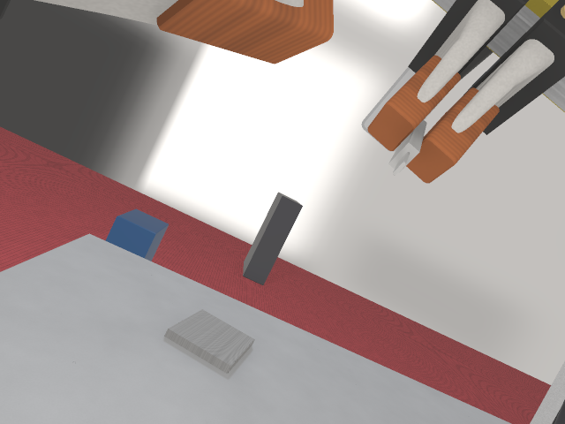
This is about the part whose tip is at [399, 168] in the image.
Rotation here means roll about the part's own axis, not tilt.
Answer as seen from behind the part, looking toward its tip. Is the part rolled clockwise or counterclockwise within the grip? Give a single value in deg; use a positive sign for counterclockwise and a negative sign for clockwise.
0
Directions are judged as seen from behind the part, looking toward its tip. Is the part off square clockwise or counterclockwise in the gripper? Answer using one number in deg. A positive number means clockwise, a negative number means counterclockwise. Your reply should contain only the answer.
0
